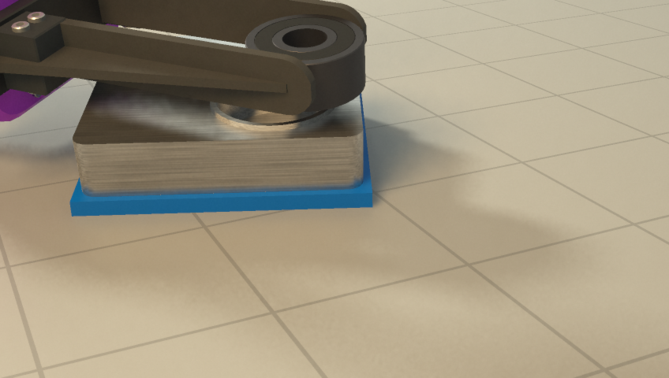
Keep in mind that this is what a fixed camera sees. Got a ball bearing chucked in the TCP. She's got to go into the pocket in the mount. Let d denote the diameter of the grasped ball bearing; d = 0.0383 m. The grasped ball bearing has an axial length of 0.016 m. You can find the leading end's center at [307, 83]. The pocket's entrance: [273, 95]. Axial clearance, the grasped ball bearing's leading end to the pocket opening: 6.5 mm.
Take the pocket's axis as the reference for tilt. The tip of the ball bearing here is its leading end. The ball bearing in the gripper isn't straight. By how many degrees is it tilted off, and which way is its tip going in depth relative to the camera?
2°, tip away from the camera
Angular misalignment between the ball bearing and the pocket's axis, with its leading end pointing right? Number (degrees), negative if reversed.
1
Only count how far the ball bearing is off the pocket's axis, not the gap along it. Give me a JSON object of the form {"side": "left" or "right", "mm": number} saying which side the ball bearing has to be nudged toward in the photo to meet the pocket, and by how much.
{"side": "left", "mm": 11.5}
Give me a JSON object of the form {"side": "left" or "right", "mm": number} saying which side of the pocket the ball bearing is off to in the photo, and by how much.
{"side": "right", "mm": 11.5}
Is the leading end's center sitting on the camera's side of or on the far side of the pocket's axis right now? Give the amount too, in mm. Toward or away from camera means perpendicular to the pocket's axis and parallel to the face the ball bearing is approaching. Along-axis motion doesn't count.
5.2 mm to the camera's side
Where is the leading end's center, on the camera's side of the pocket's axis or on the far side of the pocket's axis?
Camera's side
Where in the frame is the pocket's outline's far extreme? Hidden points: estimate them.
[273, 71]
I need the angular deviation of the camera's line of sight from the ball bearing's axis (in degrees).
63
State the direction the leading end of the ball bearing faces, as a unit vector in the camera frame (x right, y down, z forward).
[0.04, 0.83, 0.56]
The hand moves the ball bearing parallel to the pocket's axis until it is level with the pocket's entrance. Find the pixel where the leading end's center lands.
[308, 101]
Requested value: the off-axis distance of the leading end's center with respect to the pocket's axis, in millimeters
12.6
